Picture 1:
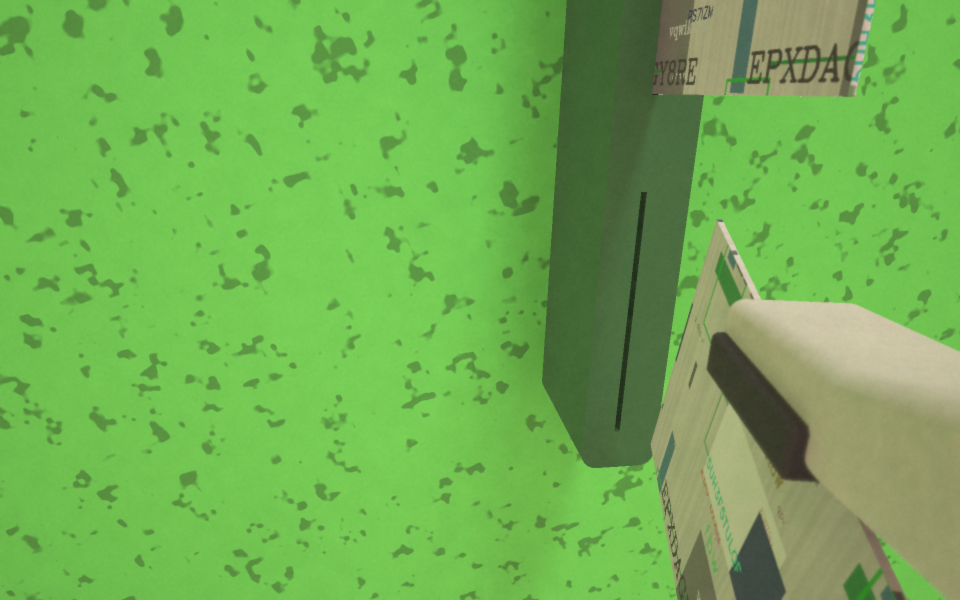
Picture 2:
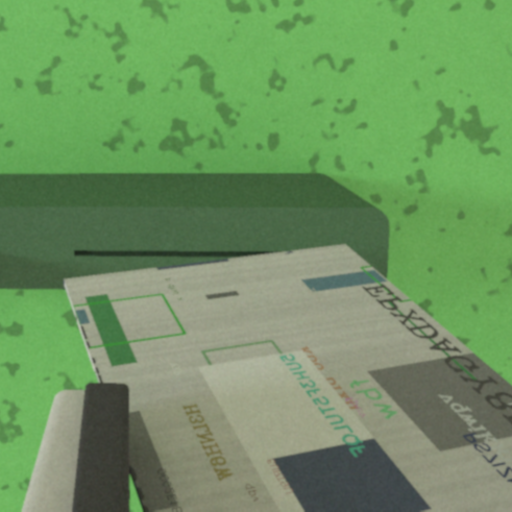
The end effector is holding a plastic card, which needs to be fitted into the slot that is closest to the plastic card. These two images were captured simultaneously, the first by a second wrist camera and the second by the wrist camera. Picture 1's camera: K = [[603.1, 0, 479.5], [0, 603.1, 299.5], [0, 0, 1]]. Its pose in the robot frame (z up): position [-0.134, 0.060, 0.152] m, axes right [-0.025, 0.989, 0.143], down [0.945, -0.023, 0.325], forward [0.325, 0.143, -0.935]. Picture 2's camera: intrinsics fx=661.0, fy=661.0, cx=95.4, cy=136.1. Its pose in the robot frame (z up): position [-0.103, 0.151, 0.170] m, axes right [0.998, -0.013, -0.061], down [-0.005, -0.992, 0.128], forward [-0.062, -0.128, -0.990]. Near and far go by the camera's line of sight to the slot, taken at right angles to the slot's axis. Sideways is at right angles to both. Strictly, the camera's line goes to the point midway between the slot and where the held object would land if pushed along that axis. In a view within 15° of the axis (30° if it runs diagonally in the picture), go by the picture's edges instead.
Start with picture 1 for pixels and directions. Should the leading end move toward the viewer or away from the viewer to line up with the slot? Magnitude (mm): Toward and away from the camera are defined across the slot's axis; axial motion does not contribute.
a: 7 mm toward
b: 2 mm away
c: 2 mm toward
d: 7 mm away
c
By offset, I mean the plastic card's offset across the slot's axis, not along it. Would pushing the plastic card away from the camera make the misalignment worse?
Yes
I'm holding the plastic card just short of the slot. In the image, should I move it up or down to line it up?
down
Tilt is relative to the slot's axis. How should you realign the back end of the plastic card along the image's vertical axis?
Tilt it up
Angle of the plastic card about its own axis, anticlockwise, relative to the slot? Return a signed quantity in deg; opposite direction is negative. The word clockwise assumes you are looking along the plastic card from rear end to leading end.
0
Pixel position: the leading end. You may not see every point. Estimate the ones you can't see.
x=681, y=346
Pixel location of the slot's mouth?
x=629, y=319
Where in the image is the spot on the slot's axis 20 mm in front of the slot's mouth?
x=670, y=359
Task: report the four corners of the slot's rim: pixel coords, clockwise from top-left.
x=640, y=197, x=646, y=197, x=620, y=427, x=614, y=427
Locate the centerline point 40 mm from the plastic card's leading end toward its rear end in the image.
x=733, y=538
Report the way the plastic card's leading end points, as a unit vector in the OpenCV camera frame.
[0.10, -0.58, 0.81]
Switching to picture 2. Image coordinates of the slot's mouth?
x=205, y=254
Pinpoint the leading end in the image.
x=211, y=262
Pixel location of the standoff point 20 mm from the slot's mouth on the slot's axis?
x=217, y=288
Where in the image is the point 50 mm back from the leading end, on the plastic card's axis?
x=387, y=493
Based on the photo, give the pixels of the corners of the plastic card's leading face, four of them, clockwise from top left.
x=71, y=277, x=338, y=244, x=337, y=248, x=71, y=282
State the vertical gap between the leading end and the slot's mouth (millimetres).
16 mm
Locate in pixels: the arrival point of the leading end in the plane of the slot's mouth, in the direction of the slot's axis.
x=202, y=236
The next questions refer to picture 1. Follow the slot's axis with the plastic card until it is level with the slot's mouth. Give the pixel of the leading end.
x=646, y=316
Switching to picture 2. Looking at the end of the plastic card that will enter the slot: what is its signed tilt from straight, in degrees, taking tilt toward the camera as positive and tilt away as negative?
18°
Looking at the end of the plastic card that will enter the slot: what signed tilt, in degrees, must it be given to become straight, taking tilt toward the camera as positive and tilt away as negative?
-18°
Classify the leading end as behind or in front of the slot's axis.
In front
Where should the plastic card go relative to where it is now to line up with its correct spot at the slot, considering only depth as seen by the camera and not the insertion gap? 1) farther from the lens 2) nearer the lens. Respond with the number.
1
